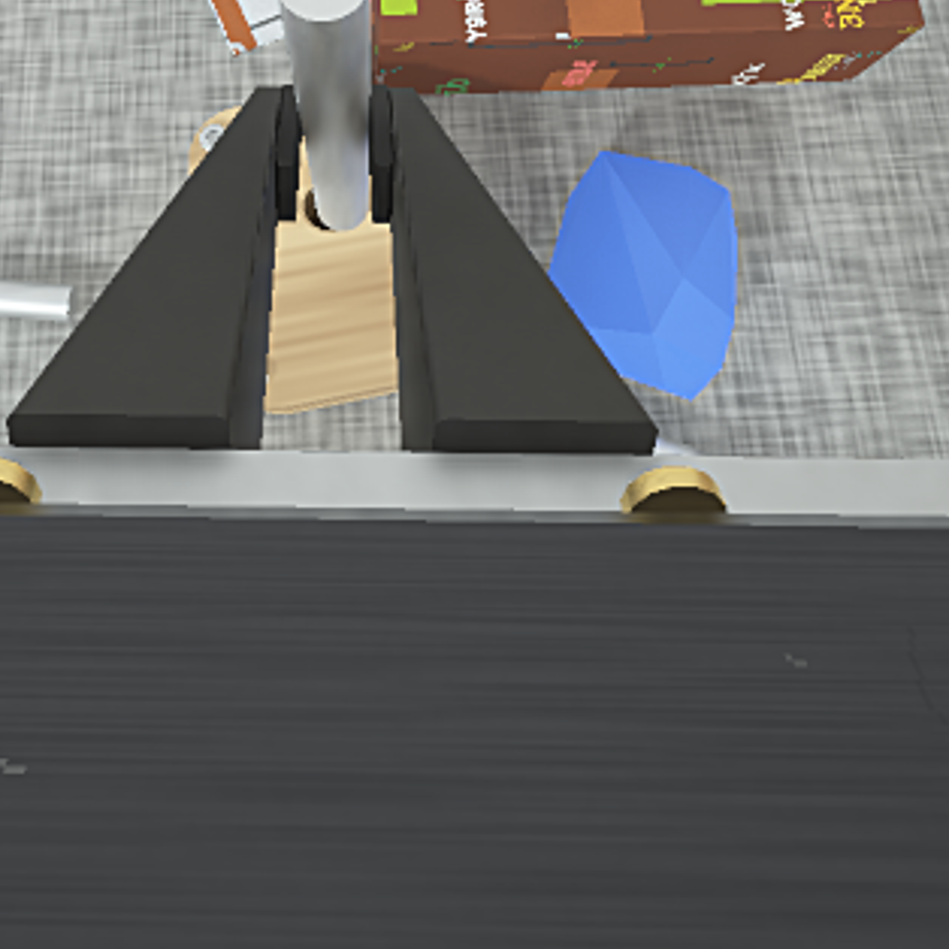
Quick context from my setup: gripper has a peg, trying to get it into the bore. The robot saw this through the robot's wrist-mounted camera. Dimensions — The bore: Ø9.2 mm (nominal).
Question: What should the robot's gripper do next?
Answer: Shift the peg 2 mm left and 11 mm toward the top of the picture. Then push it straight in.
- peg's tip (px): (342, 205)
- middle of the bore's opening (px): (329, 204)
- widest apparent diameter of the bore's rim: 51 px
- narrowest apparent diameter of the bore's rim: 50 px
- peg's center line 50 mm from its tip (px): (330, 72)
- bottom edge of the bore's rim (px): (329, 229)
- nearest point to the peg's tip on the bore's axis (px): (328, 130)
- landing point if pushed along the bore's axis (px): (339, 263)
